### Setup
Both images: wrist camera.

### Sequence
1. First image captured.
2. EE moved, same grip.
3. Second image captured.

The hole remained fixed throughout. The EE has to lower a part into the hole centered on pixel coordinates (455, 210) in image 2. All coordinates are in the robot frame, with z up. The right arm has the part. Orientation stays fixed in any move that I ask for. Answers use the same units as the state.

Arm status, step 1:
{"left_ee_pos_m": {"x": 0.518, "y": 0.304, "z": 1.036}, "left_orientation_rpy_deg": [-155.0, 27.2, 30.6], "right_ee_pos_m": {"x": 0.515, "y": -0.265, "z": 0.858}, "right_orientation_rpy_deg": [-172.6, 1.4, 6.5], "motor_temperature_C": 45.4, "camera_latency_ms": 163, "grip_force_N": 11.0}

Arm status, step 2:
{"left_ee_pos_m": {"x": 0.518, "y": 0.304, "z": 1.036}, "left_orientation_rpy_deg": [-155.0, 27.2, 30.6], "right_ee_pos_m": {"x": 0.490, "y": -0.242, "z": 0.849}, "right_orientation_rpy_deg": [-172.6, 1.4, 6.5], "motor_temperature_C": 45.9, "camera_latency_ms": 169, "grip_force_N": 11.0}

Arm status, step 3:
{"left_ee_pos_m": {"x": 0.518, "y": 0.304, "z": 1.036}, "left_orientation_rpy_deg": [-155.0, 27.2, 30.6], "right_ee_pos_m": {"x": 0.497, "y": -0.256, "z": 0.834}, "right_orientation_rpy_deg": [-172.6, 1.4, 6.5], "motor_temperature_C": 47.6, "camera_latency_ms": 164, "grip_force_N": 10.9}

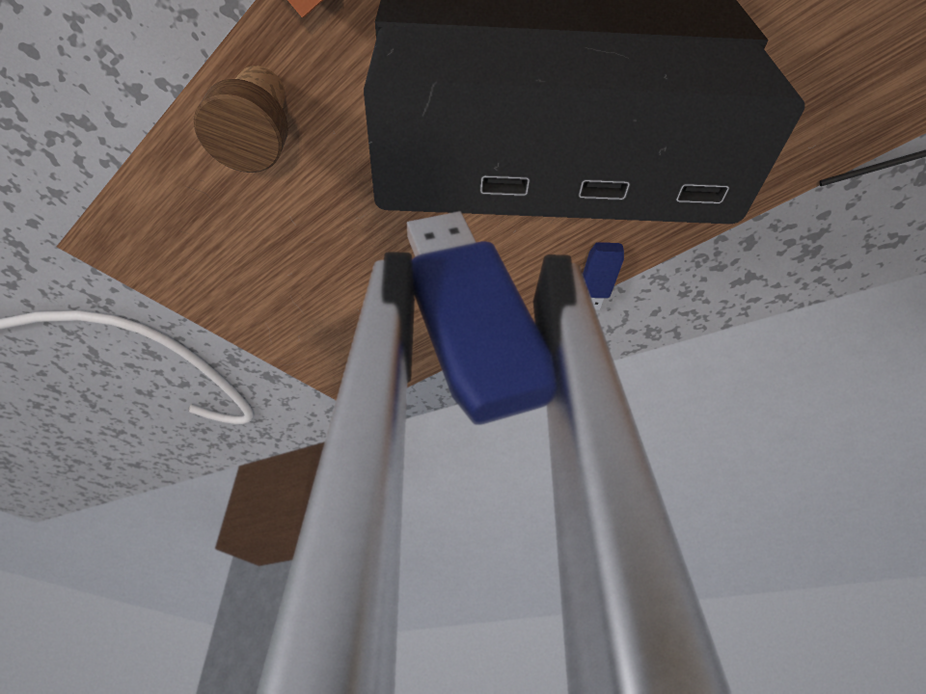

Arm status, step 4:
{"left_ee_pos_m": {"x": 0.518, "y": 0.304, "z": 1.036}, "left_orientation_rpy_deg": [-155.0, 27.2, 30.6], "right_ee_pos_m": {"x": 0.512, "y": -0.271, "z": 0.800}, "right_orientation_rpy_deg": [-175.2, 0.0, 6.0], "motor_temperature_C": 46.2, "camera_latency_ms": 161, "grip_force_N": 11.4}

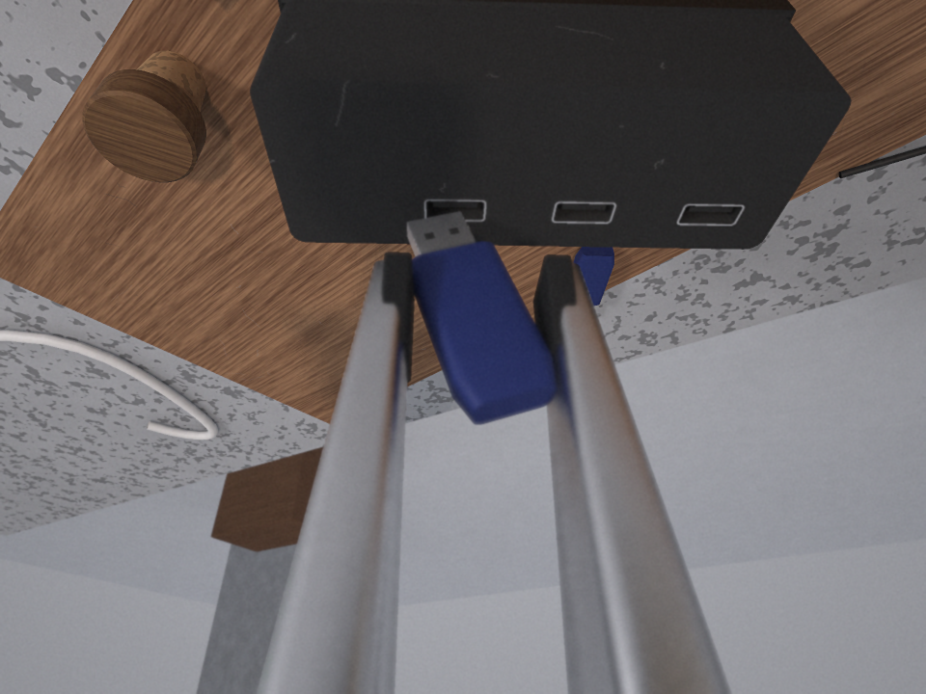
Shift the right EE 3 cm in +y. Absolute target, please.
{"x": 0.512, "y": -0.241, "z": 0.800}
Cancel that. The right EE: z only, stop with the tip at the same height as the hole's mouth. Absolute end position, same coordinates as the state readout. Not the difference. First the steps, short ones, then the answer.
Now at {"x": 0.512, "y": -0.271, "z": 0.800}
Move by {"x": 0.000, "y": 0.000, "z": -0.004}
x: 0.512 + 0.000 = 0.512
y: -0.271 + 0.000 = -0.271
z: 0.800 - 0.004 = 0.796
Final answer: {"x": 0.512, "y": -0.271, "z": 0.796}
